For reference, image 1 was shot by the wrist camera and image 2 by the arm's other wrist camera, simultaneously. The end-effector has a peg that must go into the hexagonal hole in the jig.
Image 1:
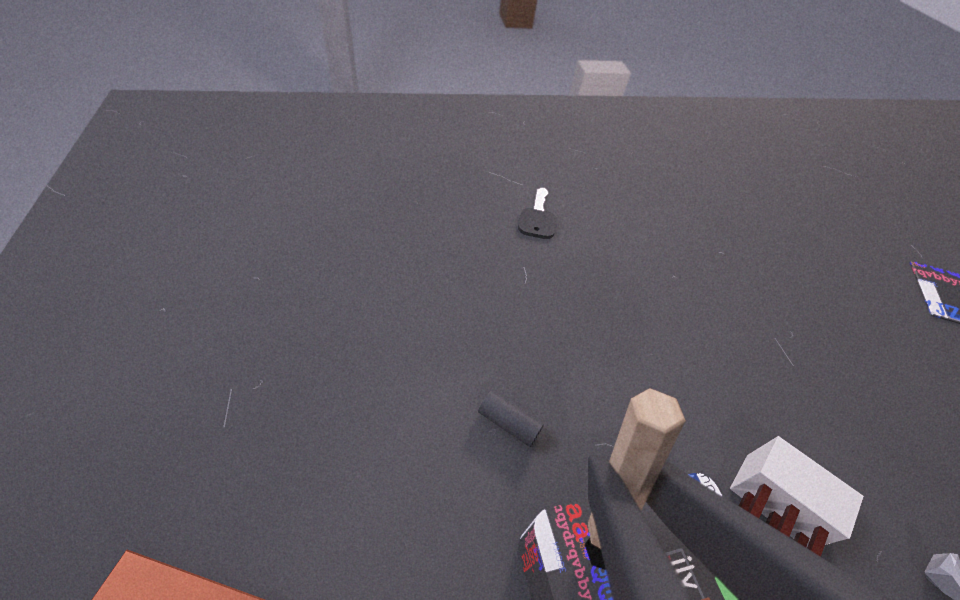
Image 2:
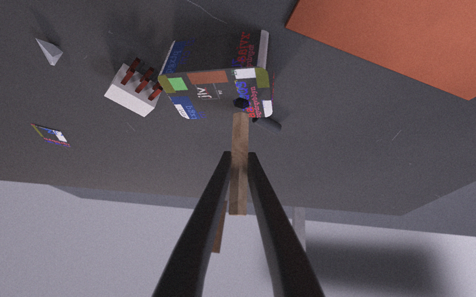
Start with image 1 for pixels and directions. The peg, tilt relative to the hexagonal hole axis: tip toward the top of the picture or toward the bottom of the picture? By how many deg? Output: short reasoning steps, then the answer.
Tip at (605, 533)
50 mm back along its center line: (638, 454)
If it were straight, that would be at (666, 492)
The difference has a component of 40.2 px toward the top of the picture
At about 3.99 px/mm, that's 40.2 / 3.99 = 10.1 mm
Its back end leans asin(10.1 / 50) = 12° that way, so its tip points toward the bottom of the picture
Final answer: down, 12°

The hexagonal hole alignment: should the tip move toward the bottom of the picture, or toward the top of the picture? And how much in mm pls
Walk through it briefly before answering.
Tip at (605, 533), hexagonal hole at (602, 550)
Gap along the axis ≈ 7.9 mm
Pushed straight in, it lands at (598, 538)
Its miss has a component of 12.0 px toward the top of the picture
Scale that way ≈ 3.21 px/mm
Offset = 12.0 / 3.21 = 3.7 mm
Final answer: down, 3.7 mm

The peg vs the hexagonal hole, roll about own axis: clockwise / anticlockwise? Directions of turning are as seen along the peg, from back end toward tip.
clockwise

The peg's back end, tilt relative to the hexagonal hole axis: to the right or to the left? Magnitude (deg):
left, 5°

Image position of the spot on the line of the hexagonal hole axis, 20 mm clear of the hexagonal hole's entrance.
(622, 539)

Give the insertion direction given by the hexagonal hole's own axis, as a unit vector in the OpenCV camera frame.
[-0.09, 0.62, 0.78]

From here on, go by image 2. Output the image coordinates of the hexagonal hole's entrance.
(241, 103)

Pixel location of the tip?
(240, 115)

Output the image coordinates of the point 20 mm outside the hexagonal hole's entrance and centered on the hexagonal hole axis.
(237, 125)

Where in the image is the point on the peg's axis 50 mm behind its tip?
(238, 183)

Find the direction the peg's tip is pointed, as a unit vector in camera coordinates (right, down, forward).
[0.04, -0.95, 0.30]

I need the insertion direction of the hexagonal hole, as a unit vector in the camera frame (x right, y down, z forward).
[0.13, -0.87, 0.48]

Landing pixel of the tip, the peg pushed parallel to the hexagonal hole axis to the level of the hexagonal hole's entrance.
(242, 106)

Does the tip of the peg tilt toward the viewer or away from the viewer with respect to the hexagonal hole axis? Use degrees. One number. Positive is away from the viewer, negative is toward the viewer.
-11

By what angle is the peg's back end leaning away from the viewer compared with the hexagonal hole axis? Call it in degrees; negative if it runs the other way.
11

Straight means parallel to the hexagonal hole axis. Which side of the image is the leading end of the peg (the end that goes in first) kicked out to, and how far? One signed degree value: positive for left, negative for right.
6°
